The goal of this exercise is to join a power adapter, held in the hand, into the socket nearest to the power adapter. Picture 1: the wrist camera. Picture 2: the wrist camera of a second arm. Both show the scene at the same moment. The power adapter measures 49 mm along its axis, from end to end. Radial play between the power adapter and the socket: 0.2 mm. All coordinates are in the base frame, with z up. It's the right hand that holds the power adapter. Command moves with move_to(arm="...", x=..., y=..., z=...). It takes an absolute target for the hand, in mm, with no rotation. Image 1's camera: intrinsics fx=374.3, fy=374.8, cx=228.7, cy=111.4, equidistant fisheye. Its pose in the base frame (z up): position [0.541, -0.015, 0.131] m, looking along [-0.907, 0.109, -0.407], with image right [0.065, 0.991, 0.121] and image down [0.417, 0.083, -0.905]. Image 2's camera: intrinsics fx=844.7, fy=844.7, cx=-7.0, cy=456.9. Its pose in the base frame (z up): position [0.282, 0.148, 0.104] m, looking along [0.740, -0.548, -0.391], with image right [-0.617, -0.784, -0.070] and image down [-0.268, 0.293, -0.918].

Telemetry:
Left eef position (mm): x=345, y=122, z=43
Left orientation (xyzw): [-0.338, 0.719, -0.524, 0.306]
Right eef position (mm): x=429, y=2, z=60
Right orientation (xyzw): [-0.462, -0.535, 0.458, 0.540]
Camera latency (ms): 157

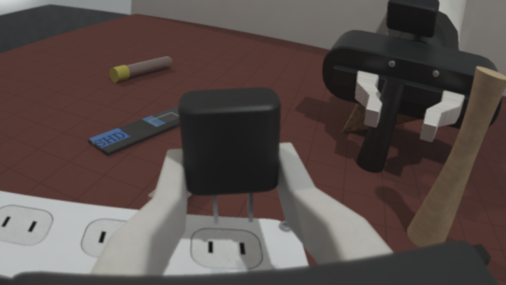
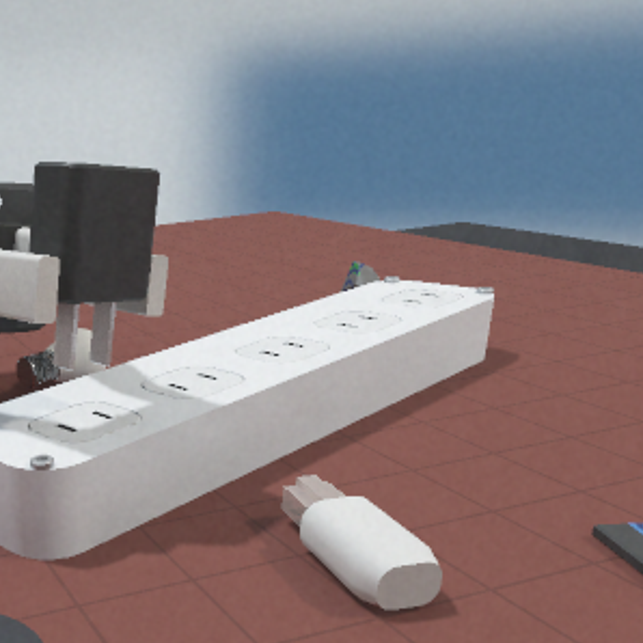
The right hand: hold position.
move_to(arm="right", x=429, y=2, z=60)
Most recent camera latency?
157 ms
